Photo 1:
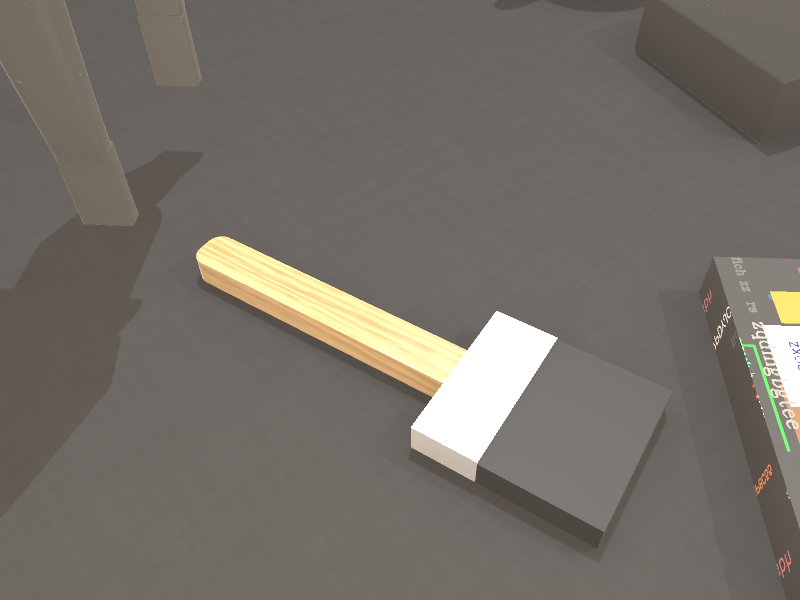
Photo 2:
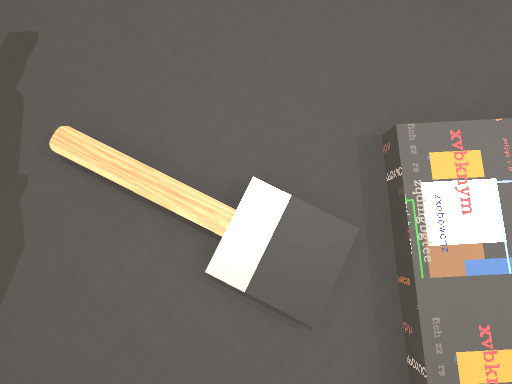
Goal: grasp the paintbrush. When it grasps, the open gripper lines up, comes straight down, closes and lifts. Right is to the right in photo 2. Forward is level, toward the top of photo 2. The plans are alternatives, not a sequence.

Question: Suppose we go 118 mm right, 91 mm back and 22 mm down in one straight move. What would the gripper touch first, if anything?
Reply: Nothing

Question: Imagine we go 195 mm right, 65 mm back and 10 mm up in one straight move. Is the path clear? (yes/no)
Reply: yes

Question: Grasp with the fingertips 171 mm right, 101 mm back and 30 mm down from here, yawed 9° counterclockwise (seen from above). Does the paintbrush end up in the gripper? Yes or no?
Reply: No

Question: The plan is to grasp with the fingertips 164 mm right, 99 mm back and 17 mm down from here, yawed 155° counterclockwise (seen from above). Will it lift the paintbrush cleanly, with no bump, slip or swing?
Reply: No

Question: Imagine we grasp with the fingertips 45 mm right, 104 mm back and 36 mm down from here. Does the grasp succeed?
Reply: No.

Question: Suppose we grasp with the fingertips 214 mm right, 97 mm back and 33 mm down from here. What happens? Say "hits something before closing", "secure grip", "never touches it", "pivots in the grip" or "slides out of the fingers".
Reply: slides out of the fingers

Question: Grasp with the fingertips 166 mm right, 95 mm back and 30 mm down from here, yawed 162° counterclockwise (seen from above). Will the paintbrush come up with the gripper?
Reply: Yes

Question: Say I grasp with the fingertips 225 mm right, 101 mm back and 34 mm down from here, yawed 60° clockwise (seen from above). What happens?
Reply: A finger hits the book on the way in.

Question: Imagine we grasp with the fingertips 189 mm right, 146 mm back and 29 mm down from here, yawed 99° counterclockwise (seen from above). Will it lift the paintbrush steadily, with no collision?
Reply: No.

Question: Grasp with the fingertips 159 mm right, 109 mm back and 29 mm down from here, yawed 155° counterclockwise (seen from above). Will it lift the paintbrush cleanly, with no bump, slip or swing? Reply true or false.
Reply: true
